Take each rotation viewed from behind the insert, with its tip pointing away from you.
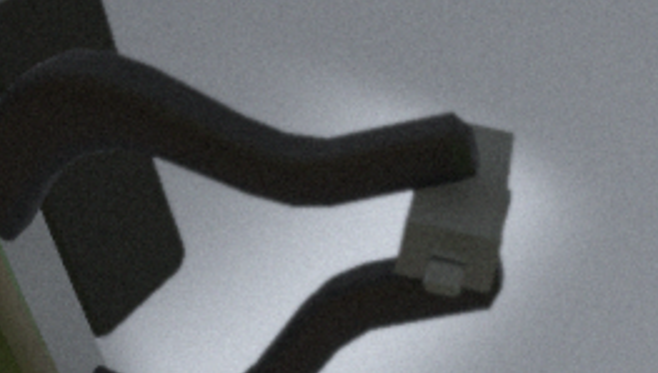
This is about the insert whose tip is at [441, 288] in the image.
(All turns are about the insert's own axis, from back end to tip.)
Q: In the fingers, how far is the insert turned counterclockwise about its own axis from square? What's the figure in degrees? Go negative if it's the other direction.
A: +25
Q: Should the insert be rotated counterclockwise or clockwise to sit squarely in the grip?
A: Clockwise
